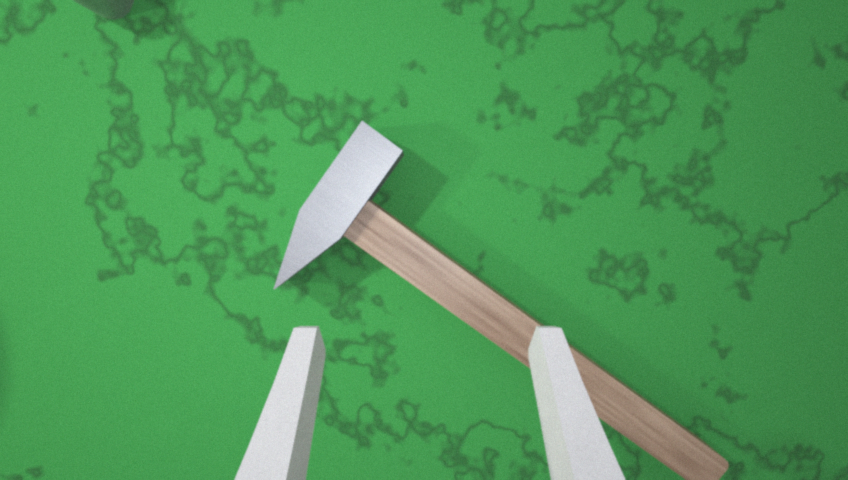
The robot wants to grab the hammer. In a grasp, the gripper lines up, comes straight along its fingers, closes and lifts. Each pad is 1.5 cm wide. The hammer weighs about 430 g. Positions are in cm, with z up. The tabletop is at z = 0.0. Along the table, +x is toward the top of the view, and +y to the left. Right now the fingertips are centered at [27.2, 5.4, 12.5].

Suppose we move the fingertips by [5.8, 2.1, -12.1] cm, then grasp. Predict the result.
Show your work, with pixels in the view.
Open fingertips: [330, 163] and [439, 163]
Their height above the table: 0.4 cm
Way in: a finger hits the hammer at [313, 209].
Answer: A finger hits the hammer on the way in.
